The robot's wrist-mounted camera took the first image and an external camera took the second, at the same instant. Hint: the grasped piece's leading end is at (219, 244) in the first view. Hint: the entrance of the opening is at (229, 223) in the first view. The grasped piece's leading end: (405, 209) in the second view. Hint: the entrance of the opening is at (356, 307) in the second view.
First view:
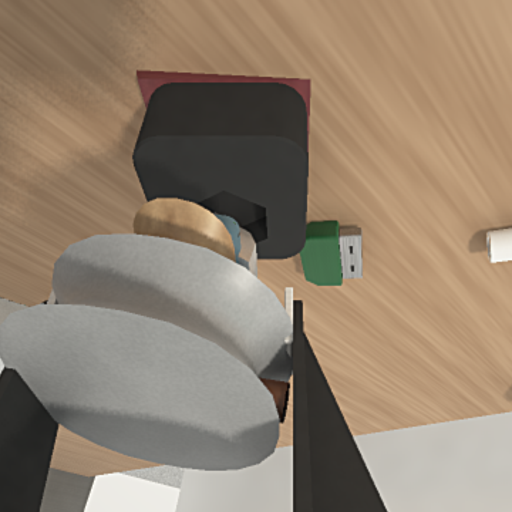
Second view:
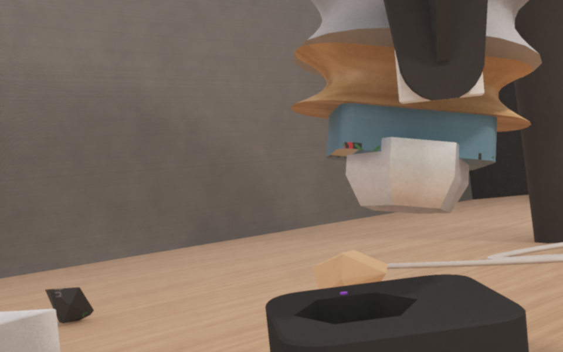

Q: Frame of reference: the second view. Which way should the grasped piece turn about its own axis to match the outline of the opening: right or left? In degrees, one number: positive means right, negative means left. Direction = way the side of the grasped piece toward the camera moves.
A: 0
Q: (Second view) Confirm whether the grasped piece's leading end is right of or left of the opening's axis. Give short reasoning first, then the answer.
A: Leading end at (405, 209), opening at (356, 307)
Gap along the axis ≈ 22.0 mm
Pushed straight in, it lands at (414, 300)
Its miss has a component of 58.6 px right
Scale that way ≈ 4.21 px/mm
Offset = 58.6 / 4.21 = 13.9 mm
=> right
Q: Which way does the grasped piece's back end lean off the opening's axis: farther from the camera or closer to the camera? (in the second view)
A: farther
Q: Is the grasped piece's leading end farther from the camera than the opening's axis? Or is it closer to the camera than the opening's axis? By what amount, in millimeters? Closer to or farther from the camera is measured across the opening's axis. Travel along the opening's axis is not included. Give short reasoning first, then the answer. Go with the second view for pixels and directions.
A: The second view: leading end at (405, 209), opening at (356, 307)
The first view: leading end at (219, 244), opening at (229, 223)
Let g be the gap along the axis, d the offset away from the second view's camera, and s the offset to the right in the second view
s ≈ 13.9 mm
In the second view it looks 21.8 mm out along the axis: 0.97 g + 0.23 d - 0.01 s = 21.8
In the first view it looks -2.2 mm across the axis (right is positive): -1.0 d + 0.02 s = -2.2
Solving: g = 22.0 mm, d = 2.5 mm
=> farther, 2.5 mm
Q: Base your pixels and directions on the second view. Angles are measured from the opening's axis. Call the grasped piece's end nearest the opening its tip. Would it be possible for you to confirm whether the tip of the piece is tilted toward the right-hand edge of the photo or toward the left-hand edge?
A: It is tilted toward the left-hand edge.
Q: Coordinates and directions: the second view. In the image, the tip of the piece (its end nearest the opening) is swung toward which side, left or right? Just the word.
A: left
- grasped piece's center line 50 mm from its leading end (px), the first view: (152, 385)
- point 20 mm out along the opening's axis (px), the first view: (224, 268)
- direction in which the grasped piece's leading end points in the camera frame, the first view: [0.17, -0.70, 0.69]
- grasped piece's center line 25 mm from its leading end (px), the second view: (411, 106)
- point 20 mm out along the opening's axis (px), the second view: (348, 224)
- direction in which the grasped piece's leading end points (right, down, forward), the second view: [-0.07, 0.99, -0.11]
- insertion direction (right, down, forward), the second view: [0.10, 0.99, 0.08]
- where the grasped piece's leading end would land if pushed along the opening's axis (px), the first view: (225, 192)
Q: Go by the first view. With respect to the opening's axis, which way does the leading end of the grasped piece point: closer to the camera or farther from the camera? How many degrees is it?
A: farther, 9°
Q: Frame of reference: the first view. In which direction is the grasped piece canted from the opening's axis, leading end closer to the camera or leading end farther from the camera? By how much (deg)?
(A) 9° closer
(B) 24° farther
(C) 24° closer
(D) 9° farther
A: D
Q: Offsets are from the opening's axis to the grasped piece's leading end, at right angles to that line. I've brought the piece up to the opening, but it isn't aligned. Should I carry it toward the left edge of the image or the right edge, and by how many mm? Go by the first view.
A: The right edge, 2.4 mm
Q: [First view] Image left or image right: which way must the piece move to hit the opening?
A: Image right
